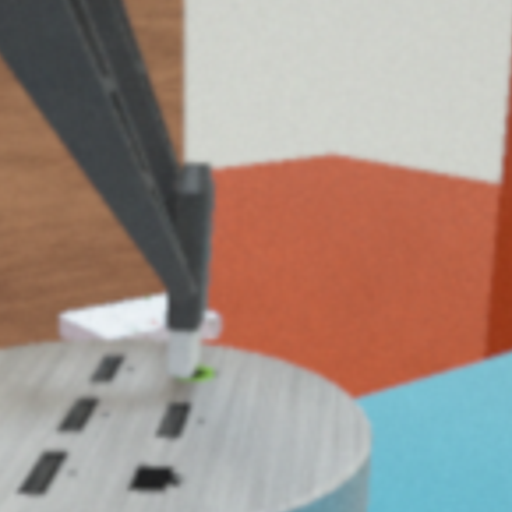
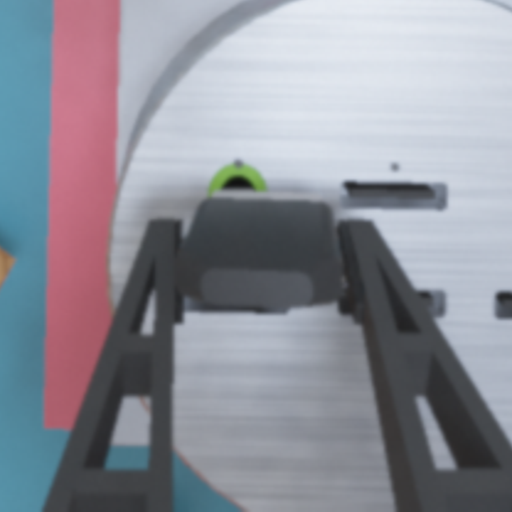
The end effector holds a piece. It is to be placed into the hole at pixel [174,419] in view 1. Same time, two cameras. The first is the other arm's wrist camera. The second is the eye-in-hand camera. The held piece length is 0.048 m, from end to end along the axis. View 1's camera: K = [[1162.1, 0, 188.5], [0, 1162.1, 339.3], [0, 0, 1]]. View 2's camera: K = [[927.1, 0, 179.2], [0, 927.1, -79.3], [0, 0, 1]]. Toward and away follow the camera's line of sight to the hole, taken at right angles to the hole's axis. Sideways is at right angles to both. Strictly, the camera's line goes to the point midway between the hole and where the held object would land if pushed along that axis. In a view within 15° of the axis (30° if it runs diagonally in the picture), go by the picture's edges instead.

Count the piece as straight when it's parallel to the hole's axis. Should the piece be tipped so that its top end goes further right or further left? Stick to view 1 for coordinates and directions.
left
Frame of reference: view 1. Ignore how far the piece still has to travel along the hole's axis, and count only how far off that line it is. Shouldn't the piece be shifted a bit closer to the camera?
Yes
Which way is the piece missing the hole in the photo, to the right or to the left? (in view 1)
It's missing it to the right.
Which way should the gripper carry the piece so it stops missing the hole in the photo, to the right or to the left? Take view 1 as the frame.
It should carry it to the left.
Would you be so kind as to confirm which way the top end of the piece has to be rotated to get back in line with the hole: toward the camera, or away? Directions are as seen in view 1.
Toward
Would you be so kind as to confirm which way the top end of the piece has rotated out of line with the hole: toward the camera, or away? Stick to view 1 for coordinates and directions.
Away
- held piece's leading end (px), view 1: (183, 367)
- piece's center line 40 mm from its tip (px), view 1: (194, 198)
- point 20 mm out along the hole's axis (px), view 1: (174, 332)
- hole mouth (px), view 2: (394, 195)
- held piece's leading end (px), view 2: (266, 205)
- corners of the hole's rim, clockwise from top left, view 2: (340, 179), (448, 182), (448, 211), (339, 208)
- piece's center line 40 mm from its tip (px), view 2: (258, 270)
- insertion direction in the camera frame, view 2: [0.00, 0.01, 1.00]
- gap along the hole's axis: 3.3 mm
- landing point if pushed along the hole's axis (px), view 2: (265, 201)
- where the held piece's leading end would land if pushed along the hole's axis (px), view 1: (183, 380)
